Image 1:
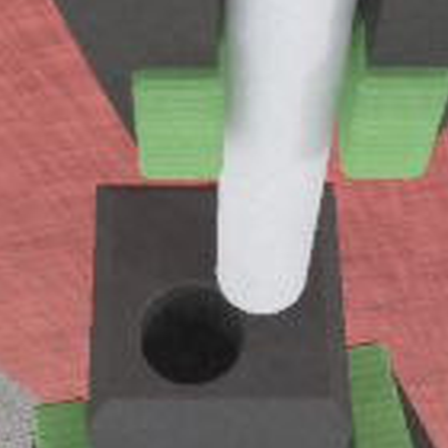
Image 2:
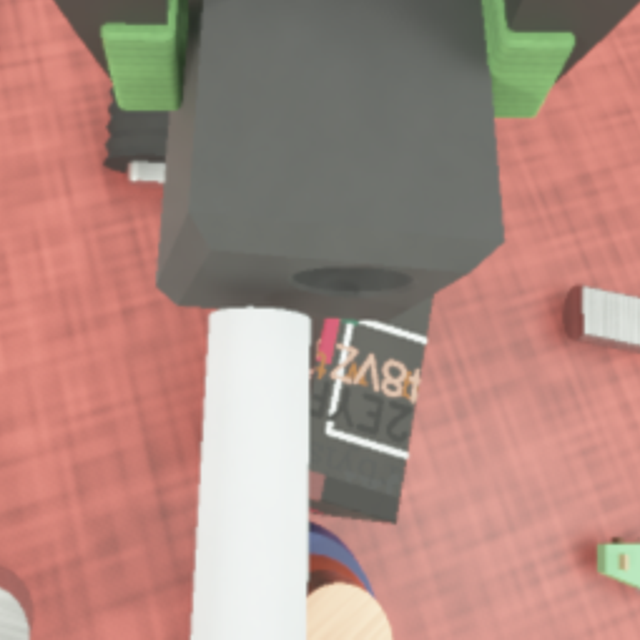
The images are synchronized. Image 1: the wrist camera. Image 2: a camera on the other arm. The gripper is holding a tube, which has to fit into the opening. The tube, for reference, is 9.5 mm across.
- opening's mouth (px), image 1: (190, 332)
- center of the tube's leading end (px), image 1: (261, 271)
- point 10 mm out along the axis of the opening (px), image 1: (190, 295)
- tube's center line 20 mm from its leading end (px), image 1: (270, 183)
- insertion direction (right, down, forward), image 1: [0.02, 0.54, 0.84]
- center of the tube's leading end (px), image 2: (259, 318)
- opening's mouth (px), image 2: (352, 282)
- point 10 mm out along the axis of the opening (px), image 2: (353, 397)
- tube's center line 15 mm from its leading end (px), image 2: (253, 492)
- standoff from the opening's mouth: 2.8 mm
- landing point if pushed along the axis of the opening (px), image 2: (260, 289)
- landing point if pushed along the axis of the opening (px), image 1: (260, 282)

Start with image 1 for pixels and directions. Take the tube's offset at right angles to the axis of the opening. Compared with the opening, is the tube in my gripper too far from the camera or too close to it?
It's too far from the camera.

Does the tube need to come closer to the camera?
Yes.

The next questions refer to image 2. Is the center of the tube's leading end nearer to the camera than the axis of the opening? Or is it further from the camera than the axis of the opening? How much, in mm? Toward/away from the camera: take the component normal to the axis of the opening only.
3.8 mm further

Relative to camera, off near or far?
Far
